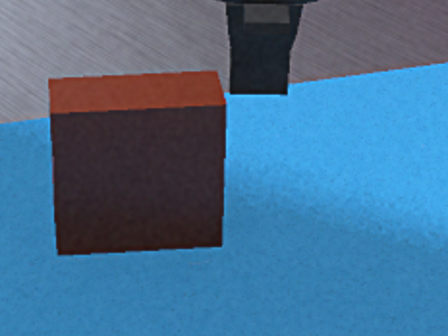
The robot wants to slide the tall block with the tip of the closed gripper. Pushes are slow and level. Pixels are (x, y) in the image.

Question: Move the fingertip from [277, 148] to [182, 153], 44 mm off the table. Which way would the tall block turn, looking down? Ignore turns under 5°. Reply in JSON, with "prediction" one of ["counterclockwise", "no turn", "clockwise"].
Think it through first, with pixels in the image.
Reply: In the image, it goes mostly left.
The center of mass is at [136, 163]. Projected to the push's height, it's at [136, 142].
The push's line passes below the center of mass.
Pushing left, below the center of mass, turns it clockwise.
Answer: {"prediction": "clockwise"}
